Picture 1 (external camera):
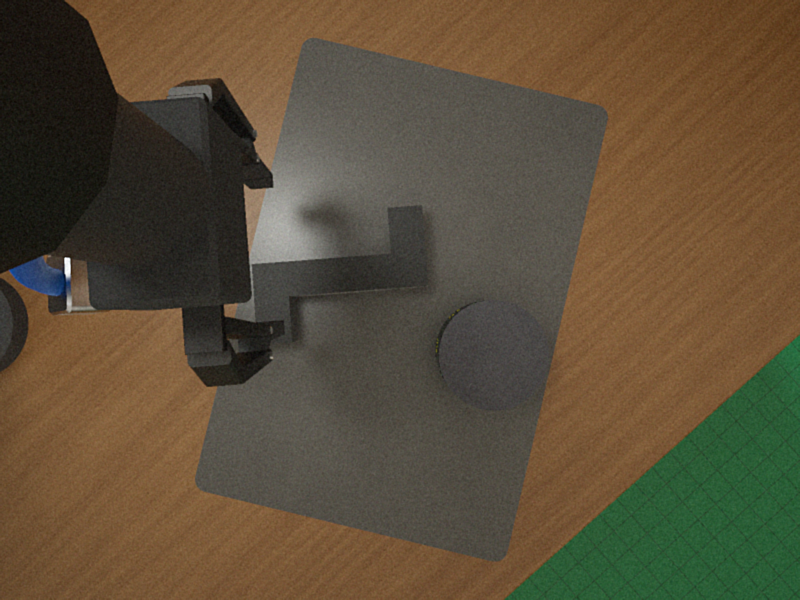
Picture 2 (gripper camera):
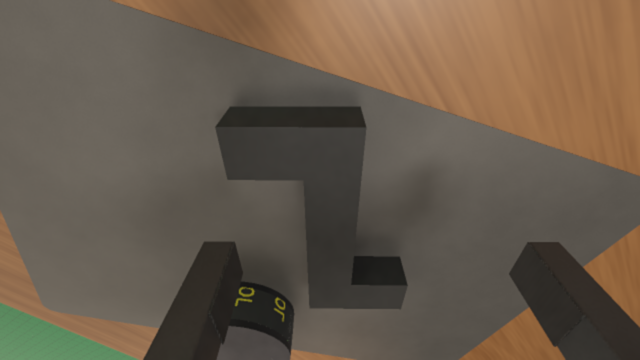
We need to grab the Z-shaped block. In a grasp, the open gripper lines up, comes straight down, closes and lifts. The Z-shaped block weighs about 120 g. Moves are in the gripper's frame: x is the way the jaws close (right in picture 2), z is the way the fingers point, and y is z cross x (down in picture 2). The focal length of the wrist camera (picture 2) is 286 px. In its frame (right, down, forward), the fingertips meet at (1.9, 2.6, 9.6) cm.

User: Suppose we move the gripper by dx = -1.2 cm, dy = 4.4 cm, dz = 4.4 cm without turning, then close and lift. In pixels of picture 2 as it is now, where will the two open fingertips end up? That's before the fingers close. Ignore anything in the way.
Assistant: (250, 247) and (419, 247)

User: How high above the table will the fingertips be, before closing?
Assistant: 2.9 cm

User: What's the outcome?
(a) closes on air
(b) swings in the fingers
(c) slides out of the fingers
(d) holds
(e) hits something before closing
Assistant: a
